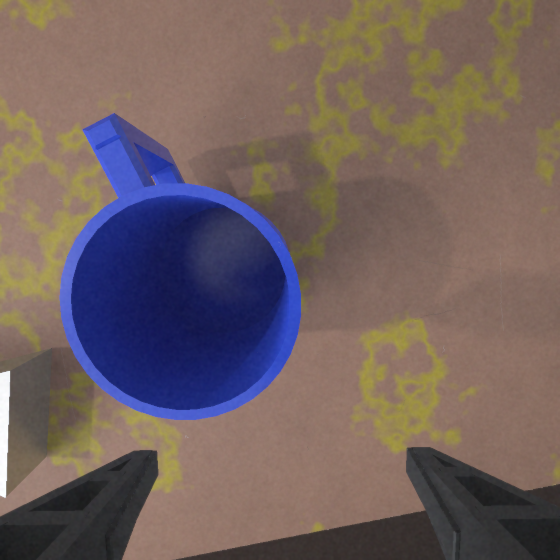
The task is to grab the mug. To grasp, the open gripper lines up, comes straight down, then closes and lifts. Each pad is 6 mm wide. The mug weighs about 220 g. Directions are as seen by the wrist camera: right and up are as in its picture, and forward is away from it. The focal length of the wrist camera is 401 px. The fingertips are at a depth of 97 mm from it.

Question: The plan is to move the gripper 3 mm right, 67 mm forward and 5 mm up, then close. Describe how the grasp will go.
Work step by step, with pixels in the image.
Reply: Open fingertips: (214, 376) and (360, 374)
Their height above the table: 63 mm
Way in: a finger hits the mug at (196, 419).
Answer: A finger hits the mug on the way in.

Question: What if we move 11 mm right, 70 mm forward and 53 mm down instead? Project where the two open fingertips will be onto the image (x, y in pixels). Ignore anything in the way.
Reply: (235, 513) and (379, 512)

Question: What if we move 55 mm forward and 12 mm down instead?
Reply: (202, 427) and (360, 425)

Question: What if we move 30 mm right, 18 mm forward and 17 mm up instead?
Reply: (282, 376) and (491, 373)

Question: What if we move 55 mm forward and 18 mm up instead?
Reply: (202, 348) and (360, 346)
